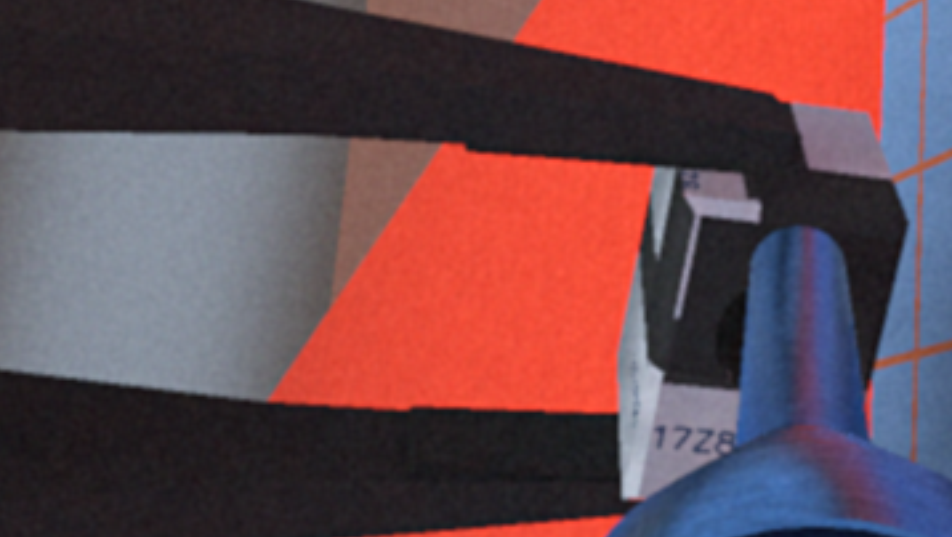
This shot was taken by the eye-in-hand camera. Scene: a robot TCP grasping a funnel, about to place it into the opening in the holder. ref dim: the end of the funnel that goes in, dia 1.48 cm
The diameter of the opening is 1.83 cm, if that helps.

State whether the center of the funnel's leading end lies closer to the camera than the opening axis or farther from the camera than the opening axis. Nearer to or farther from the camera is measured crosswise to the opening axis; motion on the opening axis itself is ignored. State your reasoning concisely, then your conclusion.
Tip at (797, 268), opening at (785, 339)
Gap along the axis ≈ 3.0 mm
Pushed straight in, it lands at (795, 257)
Its miss has a component of 77.5 px closer to the camera
Scale that way ≈ 6.85 px/mm
Offset = 77.5 / 6.85 = 11.3 mm
=> Closer
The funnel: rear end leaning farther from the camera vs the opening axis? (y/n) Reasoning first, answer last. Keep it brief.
Tip at (797, 268)
50 mm back along its center line: (804, 511)
If it were straight, that would be at (856, 515)
The difference has a component of 15.8 px closer to the camera
At about 8.41 px/mm, that's 15.8 / 8.41 = 1.9 mm
Its rear end leans asin(1.9 / 50) = 2° that way, so its tip points farther from the camera
=> No
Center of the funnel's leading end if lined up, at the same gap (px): (788, 351)
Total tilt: 6°
